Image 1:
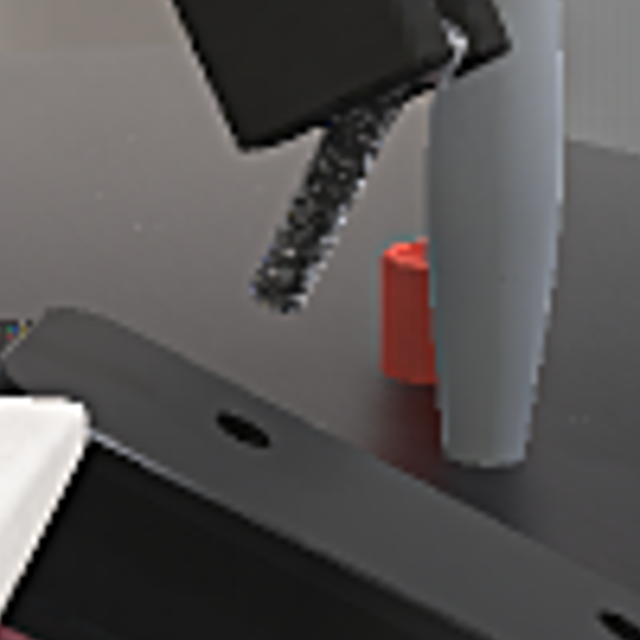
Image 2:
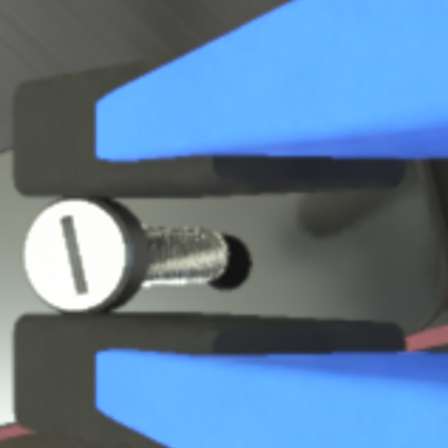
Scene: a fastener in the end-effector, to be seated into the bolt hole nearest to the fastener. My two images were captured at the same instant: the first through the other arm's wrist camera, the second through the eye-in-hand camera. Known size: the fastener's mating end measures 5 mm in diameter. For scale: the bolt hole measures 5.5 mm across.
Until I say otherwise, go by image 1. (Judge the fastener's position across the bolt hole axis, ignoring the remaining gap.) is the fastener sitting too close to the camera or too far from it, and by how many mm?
too close to the camera, 0.8 mm
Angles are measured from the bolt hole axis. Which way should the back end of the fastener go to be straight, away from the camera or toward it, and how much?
Away from the camera, 3 degrees.
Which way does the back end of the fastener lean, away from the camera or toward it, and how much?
Toward the camera, 3 degrees.
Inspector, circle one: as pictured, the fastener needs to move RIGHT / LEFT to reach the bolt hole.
Right
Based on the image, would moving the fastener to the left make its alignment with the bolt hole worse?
Yes
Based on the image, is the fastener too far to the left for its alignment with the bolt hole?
Yes
